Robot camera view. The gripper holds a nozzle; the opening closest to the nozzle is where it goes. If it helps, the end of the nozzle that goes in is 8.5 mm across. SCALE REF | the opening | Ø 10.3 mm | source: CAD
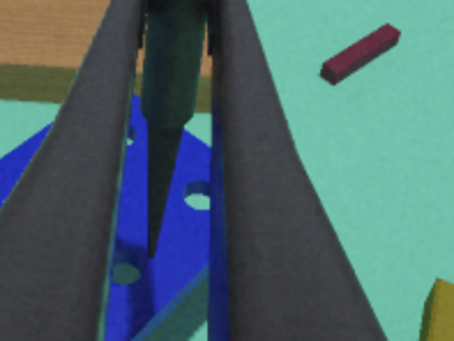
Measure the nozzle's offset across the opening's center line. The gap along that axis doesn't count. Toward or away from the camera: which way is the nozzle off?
Toward the camera

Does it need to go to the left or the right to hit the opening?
left

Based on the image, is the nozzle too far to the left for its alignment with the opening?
No
